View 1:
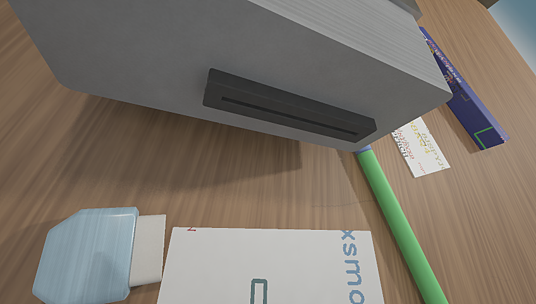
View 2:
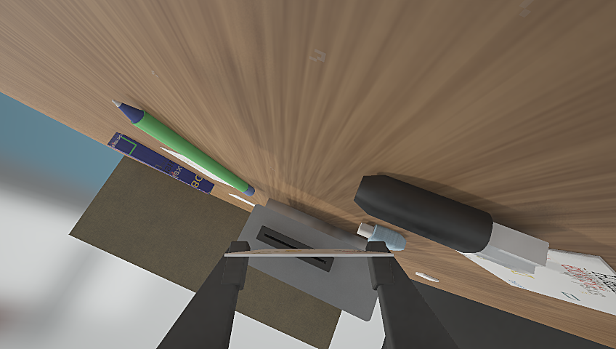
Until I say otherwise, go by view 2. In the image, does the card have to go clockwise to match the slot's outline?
Yes.
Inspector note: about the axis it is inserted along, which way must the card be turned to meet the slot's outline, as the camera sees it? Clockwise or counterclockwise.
clockwise
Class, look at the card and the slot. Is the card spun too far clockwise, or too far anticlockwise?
anticlockwise
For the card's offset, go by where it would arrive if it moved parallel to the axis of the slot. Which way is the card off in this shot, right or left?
It's off to the right.
